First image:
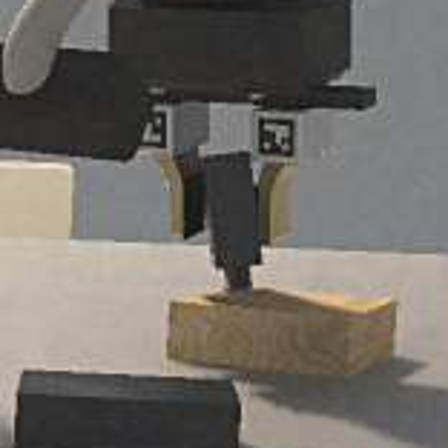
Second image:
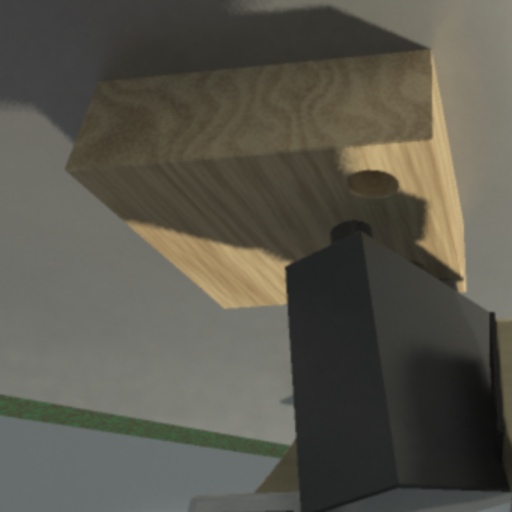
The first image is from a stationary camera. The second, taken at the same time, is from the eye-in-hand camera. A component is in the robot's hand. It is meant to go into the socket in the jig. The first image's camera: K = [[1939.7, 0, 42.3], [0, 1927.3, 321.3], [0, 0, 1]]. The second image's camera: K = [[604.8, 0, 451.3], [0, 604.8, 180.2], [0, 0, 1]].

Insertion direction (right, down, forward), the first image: [-0.05, 0.99, 0.13]
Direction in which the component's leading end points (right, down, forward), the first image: [0.12, 0.99, 0.06]
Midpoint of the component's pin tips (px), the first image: x=238, y=286
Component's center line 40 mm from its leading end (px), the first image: x=225, y=167

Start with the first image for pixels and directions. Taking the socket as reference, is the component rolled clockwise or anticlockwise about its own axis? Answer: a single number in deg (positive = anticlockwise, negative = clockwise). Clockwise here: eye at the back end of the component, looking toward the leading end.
21
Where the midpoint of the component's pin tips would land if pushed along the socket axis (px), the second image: x=400, y=248
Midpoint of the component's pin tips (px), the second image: x=400, y=260
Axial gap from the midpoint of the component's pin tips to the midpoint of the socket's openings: 3 mm

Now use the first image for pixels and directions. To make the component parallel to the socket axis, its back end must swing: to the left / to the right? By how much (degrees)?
Right, 10 degrees

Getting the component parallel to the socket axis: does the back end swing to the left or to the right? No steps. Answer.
Right
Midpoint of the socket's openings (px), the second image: x=391, y=232

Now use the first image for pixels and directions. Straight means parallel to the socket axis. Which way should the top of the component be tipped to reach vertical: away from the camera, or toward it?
toward

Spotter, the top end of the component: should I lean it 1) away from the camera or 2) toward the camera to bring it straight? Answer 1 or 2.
2

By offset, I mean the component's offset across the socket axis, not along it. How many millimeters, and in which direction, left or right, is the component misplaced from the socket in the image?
2 mm, right
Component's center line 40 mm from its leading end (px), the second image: x=439, y=474
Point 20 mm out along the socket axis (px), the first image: x=236, y=236
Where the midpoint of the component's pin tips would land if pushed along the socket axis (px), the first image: x=238, y=293
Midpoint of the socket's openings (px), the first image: x=232, y=295

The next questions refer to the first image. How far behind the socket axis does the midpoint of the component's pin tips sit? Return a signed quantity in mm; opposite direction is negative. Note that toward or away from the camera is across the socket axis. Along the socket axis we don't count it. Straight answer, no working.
7

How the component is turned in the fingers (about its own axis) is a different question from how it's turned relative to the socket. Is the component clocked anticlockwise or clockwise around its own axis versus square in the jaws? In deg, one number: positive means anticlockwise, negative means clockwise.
25
